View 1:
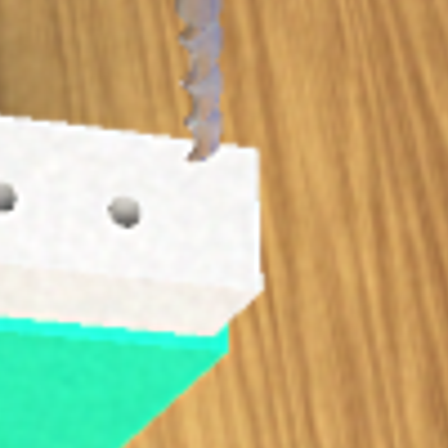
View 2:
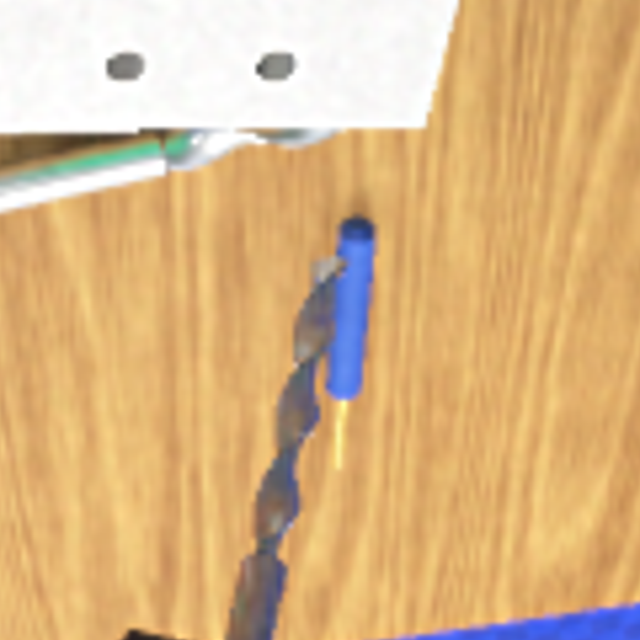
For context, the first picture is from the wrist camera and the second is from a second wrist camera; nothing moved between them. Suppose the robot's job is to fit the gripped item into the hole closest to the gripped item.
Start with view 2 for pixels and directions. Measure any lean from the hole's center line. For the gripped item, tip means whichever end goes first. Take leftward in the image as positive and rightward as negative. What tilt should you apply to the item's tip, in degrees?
20°
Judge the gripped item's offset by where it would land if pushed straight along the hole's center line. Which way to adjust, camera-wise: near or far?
Near.
